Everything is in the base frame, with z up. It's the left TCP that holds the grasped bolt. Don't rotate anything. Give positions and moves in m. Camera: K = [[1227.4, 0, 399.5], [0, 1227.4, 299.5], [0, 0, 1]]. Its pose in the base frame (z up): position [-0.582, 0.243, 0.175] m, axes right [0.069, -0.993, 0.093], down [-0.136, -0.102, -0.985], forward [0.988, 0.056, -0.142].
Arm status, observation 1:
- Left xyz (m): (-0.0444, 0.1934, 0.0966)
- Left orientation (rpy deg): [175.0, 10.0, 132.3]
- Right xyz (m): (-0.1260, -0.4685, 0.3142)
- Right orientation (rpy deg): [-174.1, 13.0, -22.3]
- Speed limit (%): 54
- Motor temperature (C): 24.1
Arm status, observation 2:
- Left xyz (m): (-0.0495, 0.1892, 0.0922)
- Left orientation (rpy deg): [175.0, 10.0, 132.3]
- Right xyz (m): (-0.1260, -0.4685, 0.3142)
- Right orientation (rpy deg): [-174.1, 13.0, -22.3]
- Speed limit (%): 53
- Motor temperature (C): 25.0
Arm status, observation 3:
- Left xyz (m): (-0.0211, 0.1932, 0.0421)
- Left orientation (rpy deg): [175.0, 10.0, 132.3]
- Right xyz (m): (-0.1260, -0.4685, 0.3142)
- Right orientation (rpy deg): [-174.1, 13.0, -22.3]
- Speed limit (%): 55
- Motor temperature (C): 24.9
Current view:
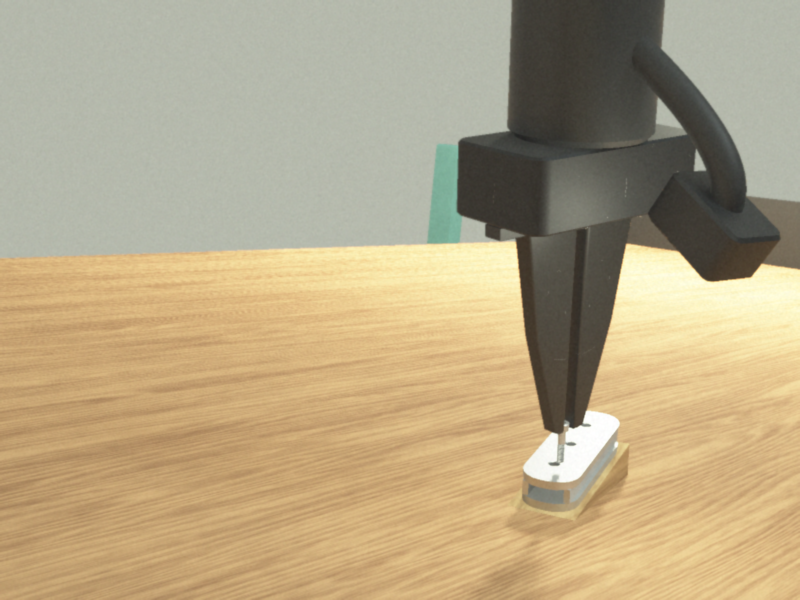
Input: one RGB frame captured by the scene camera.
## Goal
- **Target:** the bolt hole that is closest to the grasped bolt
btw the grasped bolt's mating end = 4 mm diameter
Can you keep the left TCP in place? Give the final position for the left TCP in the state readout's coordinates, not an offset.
(-0.0211, 0.1932, 0.0421)
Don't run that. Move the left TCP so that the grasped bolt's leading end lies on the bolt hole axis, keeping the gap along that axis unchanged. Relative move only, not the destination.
(0.0026, 0.0027, 0.0003)
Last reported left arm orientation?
[175.0, 10.0, 132.3]
